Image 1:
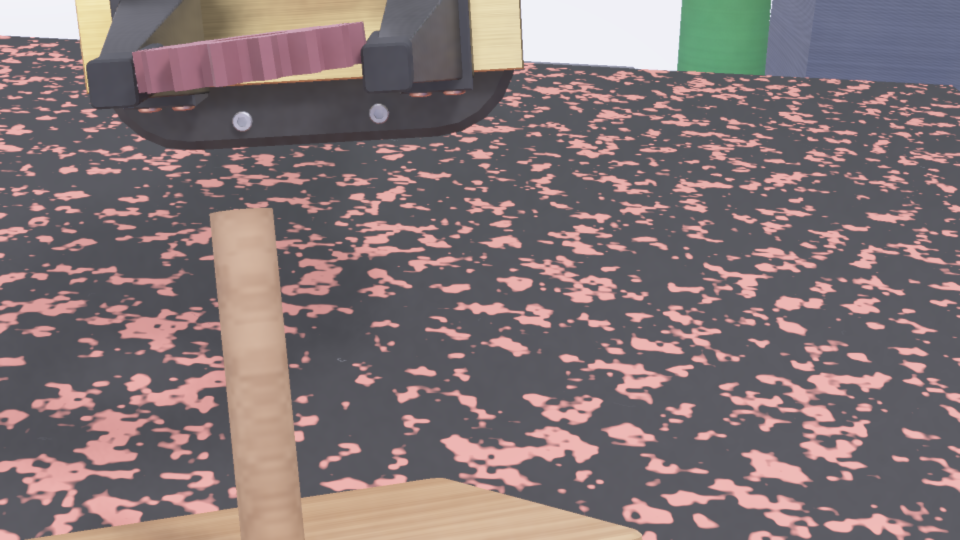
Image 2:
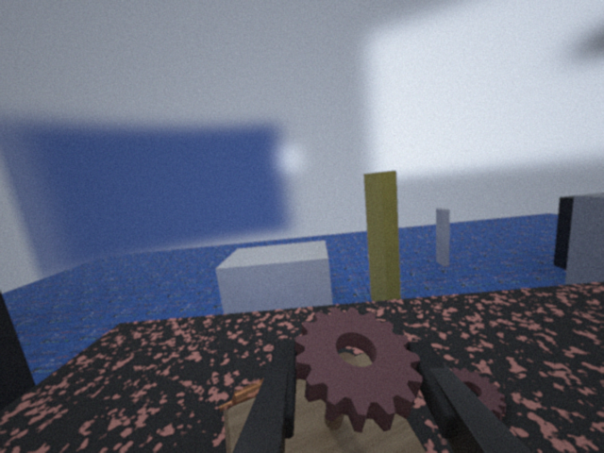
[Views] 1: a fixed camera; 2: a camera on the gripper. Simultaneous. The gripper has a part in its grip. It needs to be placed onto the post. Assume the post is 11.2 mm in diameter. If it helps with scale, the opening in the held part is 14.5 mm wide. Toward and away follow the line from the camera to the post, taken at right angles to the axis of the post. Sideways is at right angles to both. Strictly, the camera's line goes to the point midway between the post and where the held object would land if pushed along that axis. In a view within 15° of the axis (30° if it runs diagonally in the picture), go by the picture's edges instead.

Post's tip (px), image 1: (241, 211)
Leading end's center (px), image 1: (255, 76)
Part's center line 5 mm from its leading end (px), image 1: (251, 49)
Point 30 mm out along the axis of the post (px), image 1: (225, 44)
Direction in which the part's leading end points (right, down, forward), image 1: [0.13, 0.97, 0.20]
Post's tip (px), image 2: (346, 364)
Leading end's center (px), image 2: (353, 363)
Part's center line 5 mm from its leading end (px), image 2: (355, 353)
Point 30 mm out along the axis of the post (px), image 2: (356, 324)
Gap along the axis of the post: 26.0 mm
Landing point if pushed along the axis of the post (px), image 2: (344, 396)
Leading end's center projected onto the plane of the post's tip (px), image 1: (269, 213)
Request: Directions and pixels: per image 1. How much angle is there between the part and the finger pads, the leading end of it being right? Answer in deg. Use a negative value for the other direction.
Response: 4
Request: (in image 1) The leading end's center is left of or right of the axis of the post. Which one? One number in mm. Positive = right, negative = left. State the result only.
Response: 5.0
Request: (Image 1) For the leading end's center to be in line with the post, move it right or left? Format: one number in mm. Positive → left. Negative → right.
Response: 5.0
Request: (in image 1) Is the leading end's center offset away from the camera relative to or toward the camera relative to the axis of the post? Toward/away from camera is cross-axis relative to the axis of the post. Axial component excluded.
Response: Away
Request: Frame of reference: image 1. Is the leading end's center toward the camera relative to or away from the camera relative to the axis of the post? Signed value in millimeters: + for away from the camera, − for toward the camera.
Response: 12.5
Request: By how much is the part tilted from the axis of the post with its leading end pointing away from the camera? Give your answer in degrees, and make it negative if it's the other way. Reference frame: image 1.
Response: 12
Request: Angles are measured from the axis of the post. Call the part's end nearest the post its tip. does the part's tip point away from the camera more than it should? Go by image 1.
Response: yes
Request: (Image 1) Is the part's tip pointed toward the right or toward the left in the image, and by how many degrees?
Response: Toward the right, 3°
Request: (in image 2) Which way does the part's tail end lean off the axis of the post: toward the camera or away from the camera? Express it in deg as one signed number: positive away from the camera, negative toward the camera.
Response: 12
